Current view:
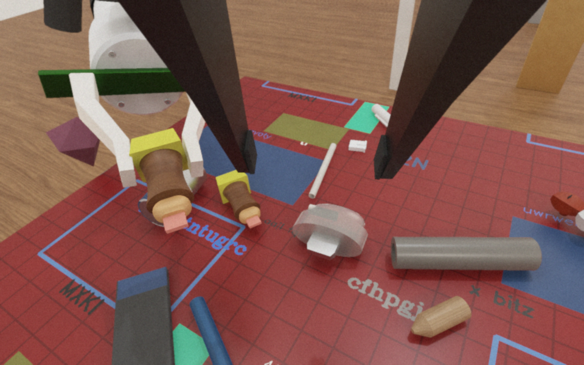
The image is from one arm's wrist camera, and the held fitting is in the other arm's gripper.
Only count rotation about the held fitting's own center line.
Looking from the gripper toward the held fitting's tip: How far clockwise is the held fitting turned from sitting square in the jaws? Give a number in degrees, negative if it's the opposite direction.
+12
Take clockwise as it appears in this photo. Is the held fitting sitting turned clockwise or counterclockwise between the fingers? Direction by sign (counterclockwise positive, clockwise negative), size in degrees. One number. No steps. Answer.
+12
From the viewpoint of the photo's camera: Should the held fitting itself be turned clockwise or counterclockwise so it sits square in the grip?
Clockwise
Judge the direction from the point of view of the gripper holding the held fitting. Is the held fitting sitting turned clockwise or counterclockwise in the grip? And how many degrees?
Clockwise, 12°
